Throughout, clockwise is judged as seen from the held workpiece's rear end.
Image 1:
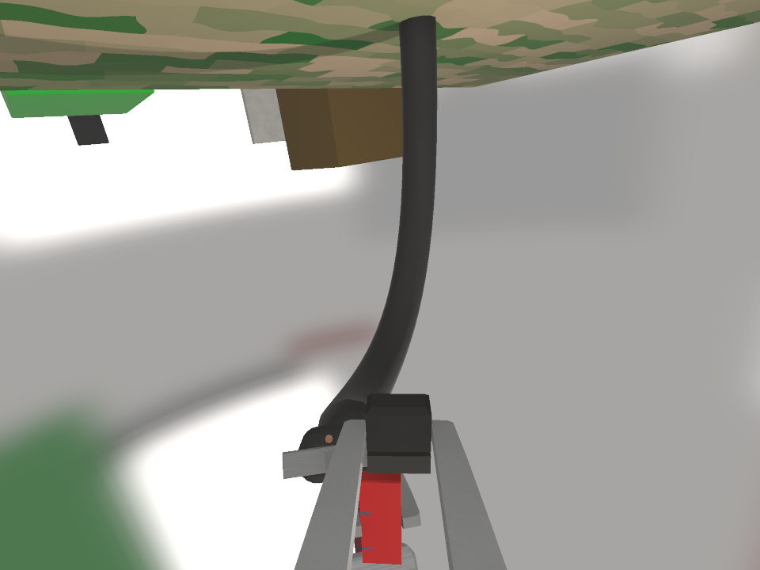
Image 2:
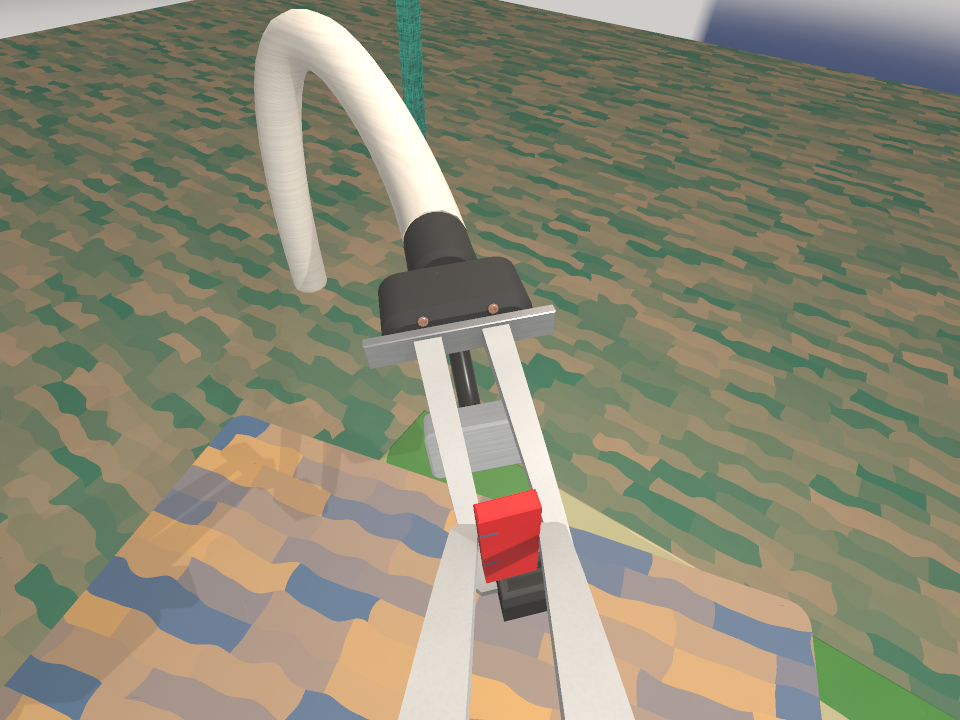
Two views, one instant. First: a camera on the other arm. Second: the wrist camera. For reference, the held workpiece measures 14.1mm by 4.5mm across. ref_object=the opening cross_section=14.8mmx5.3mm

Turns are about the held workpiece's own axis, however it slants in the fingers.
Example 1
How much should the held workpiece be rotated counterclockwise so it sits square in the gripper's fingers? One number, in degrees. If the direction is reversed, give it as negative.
-14
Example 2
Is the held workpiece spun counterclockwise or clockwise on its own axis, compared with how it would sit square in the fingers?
Counterclockwise
